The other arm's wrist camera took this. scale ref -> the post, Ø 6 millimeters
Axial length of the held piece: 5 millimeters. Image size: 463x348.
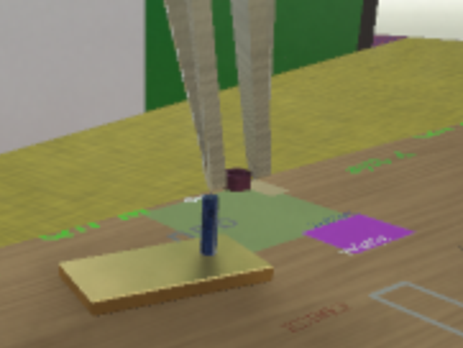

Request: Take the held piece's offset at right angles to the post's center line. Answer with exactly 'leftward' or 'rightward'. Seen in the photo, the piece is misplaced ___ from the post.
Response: rightward

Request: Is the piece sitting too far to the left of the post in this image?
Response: No

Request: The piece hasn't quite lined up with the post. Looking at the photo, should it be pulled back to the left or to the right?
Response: It should be pulled back to the left.
